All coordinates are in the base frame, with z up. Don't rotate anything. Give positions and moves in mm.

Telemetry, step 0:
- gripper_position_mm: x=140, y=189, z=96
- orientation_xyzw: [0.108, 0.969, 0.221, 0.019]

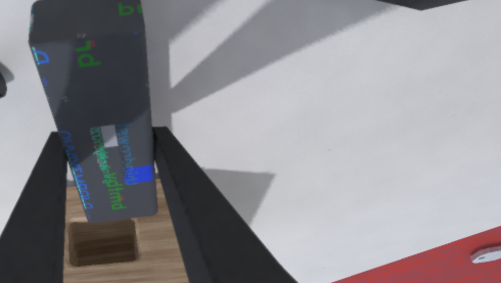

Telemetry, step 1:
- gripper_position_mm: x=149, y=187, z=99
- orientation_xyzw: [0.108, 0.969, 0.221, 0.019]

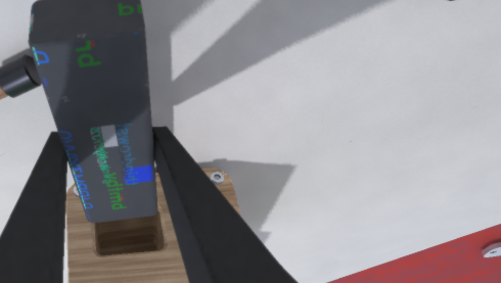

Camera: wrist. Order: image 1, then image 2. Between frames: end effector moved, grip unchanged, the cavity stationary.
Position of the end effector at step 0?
x=140, y=189, z=96
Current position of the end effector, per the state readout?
x=149, y=187, z=99
